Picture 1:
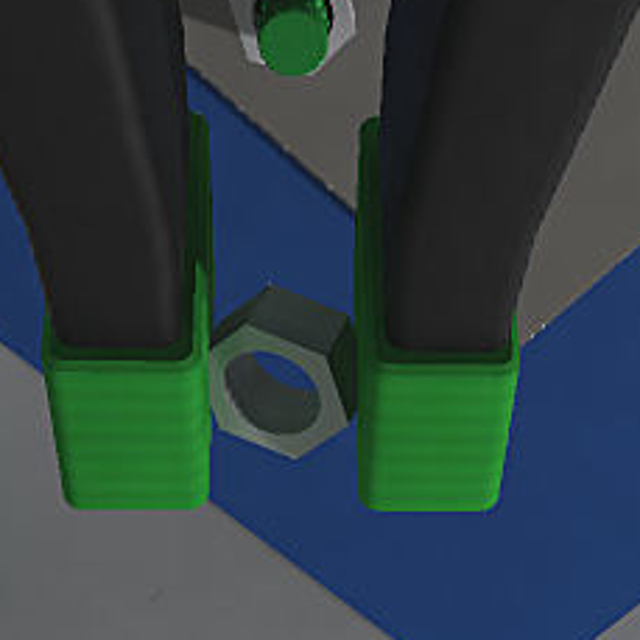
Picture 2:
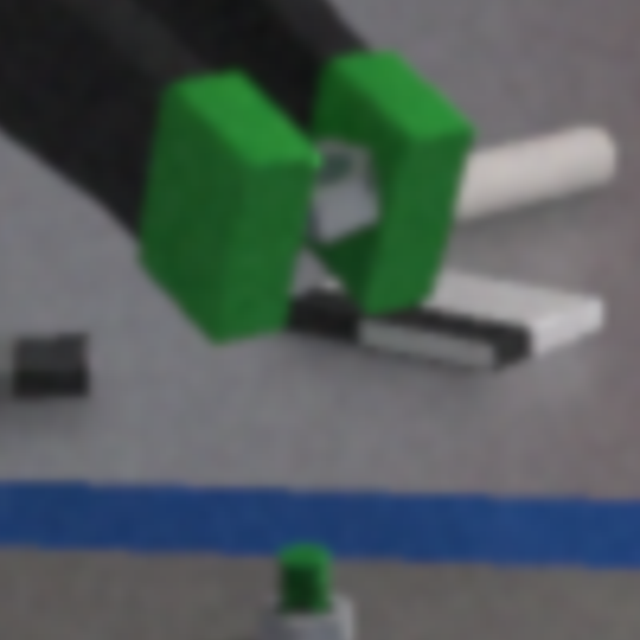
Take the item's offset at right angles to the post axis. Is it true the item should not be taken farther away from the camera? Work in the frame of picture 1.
Yes
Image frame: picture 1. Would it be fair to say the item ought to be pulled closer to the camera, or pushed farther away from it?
pulled
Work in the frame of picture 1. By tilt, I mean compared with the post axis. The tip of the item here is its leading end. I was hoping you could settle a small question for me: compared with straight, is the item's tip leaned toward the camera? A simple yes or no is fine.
Yes
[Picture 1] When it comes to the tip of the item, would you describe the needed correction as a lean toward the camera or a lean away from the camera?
Away
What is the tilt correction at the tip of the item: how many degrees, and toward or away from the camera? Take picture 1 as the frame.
7.9° away from the camera
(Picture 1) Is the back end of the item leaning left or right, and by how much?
Left, 19.9°
